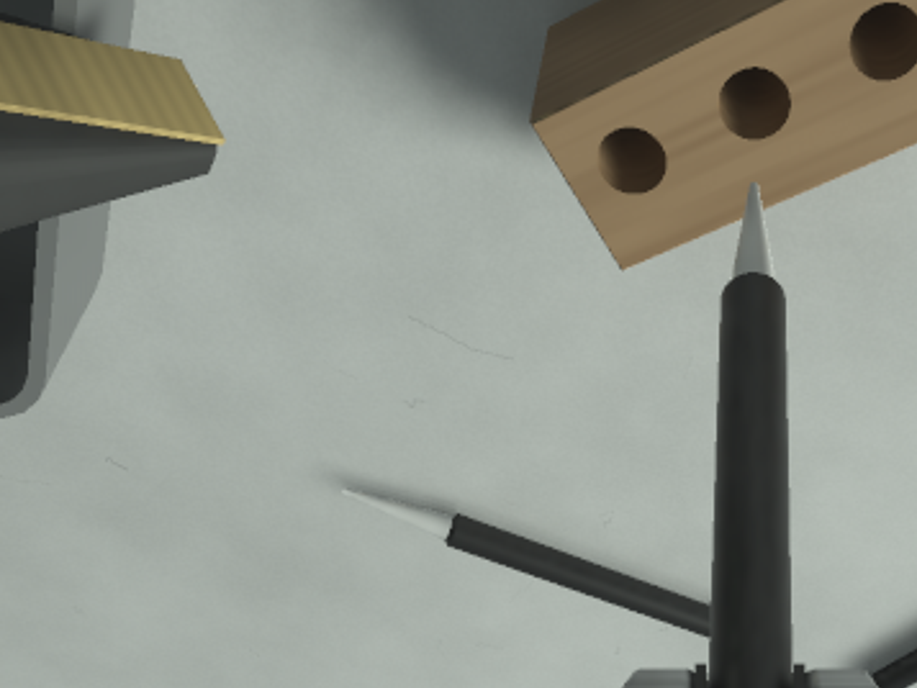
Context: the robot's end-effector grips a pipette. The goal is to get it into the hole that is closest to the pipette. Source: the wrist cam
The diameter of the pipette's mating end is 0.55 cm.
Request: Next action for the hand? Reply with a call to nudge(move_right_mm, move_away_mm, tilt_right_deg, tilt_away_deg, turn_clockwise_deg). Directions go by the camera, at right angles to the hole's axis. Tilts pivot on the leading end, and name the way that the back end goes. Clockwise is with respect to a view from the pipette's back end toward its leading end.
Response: nudge(0.1, 0.0, 0, 0, 0)
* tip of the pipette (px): (753, 186)
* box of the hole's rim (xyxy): [718, 67, 790, 139]
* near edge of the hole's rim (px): (754, 67)
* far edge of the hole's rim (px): (754, 139)
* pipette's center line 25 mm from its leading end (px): (753, 312)
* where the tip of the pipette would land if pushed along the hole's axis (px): (753, 104)
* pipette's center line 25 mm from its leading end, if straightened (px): (754, 312)
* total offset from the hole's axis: 0 mm
